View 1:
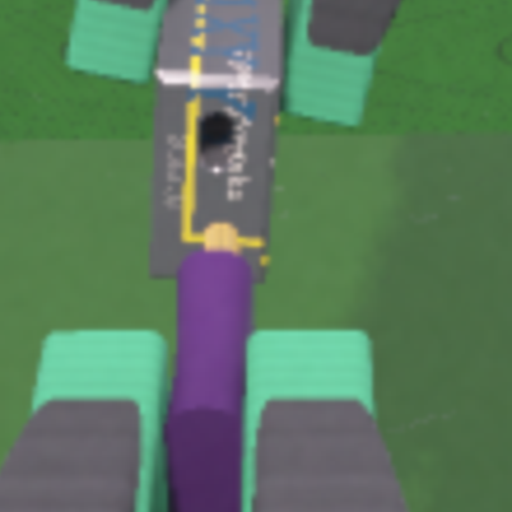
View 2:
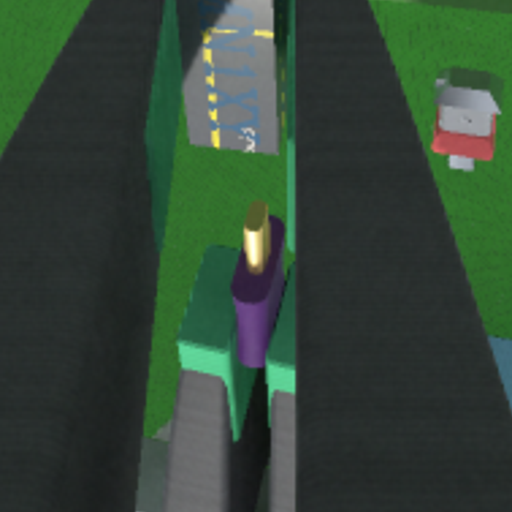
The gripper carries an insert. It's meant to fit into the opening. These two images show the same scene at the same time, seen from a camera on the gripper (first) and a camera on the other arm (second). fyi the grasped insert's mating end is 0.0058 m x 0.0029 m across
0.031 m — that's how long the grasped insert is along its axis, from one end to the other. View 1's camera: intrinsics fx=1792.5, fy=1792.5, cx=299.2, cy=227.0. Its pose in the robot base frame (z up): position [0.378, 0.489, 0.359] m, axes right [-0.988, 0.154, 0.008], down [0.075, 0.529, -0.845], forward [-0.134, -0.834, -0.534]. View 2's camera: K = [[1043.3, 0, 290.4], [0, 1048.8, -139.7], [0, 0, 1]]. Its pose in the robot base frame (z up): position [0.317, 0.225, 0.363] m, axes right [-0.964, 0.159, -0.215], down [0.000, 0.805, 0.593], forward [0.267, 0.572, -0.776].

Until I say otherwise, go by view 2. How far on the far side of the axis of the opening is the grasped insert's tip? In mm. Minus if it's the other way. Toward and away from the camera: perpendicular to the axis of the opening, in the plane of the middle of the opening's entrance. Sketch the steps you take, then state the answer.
View 2: tip at (256, 215), opening at (244, 111)
View 1: tip at (222, 249), opening at (216, 142)
Let g be the gap along the axis, d the offset away from view 2's camera, and s the offset to the right in view 2
s ≈ 0.6 mm
In view 2 it looks 15.4 mm out along the axis: 0.62 g - 0.78 d = 15.4
In view 1 it looks 9.3 mm out along the axis: 0.51 g + 0.84 d + 0.19 s = 9.3
Solving: g = 21.9 mm, d = -2.3 mm
So: -2.3
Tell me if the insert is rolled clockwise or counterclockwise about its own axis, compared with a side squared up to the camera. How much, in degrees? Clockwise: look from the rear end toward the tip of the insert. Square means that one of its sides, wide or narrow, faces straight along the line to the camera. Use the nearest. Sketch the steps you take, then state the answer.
Across its tip, its midline runs from (246, 213) to (265, 217)
Square to the camera, that would run from (246, 216) to (265, 214)
So it's rolled about 18° counterclockwise
So: Counterclockwise, 18°
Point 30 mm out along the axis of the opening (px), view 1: (203, 324)
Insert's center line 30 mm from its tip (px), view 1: (208, 478)
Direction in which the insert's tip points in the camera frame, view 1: [0.00, -0.55, 0.83]
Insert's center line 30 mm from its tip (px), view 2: (262, 317)
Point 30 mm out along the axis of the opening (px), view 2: (253, 232)
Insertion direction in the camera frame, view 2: [-0.02, -0.78, -0.62]
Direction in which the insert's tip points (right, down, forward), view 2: [-0.02, -0.78, -0.62]
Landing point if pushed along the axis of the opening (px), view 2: (250, 124)
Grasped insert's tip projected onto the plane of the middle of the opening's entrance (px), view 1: (229, 124)
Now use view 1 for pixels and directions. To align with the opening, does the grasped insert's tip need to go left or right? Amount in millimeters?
Left, 1.1 mm
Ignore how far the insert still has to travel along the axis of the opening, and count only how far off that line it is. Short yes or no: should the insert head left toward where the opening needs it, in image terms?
Yes
